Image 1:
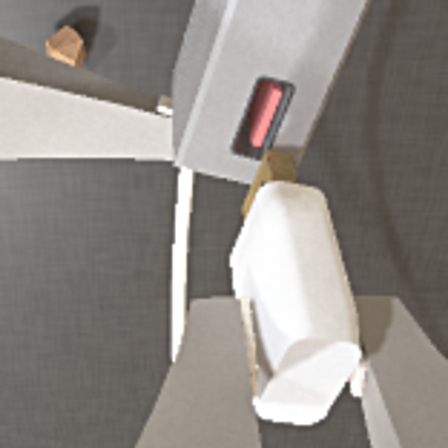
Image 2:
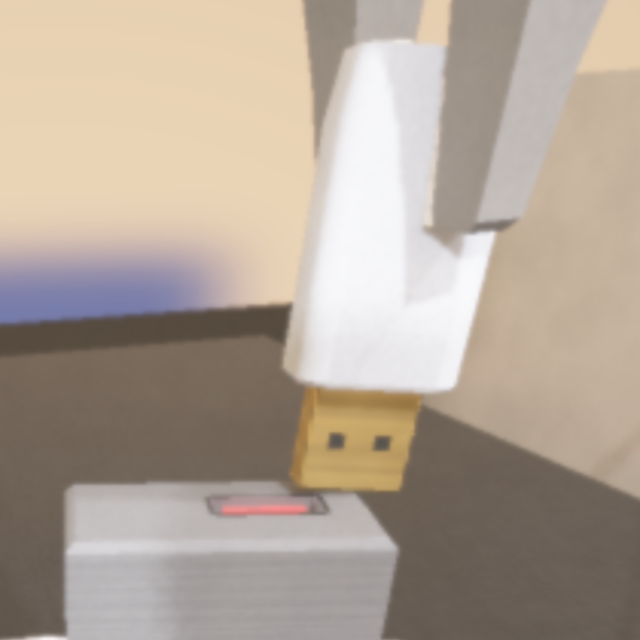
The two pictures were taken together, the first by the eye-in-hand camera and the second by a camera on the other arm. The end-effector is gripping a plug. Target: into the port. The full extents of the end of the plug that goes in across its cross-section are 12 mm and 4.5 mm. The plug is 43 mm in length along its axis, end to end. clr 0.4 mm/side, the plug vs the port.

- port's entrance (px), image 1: (261,119)
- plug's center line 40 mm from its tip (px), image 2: (428,85)
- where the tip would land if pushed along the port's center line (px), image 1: (266,179)
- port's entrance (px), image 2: (266,505)
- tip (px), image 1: (266,181)
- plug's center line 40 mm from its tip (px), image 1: (303,367)
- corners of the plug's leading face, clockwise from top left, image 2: (289,477), (386,481), (399,493), (298,488)
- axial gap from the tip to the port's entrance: 1 mm
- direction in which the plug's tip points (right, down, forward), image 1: [-0.02, -0.71, 0.70]
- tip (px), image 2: (343,484)
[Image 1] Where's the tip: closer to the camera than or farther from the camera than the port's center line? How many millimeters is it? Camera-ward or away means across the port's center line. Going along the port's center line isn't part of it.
farther, 11 mm
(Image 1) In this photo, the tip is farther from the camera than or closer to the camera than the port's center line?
farther
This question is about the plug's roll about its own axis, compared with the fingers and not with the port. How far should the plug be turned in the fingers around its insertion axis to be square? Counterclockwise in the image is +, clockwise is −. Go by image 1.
16°
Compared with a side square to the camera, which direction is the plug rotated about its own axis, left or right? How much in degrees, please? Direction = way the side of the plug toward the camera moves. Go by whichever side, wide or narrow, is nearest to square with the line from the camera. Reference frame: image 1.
right, 29°
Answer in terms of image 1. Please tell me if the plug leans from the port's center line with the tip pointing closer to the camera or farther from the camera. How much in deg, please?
closer, 5°
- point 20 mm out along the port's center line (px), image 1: (276,188)
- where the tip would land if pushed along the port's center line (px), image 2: (342,490)
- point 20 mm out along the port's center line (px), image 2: (285,322)
